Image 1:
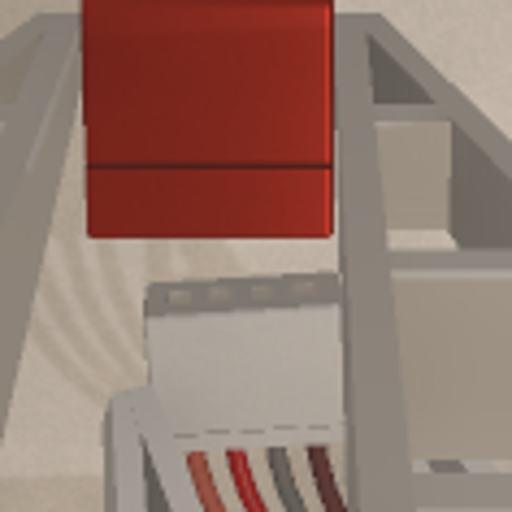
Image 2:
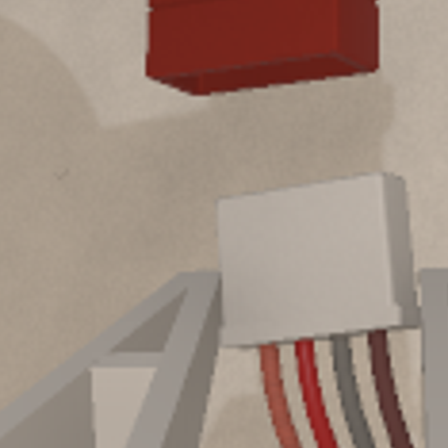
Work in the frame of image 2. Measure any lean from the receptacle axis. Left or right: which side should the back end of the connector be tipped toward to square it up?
Left
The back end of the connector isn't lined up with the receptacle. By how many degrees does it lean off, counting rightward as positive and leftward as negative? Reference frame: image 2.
+5°
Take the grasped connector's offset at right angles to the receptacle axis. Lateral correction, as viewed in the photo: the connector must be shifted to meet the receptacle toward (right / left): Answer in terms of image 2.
Left
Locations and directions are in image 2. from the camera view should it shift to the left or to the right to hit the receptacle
to the left
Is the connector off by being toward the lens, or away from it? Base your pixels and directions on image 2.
Away from the lens, 4 mm.
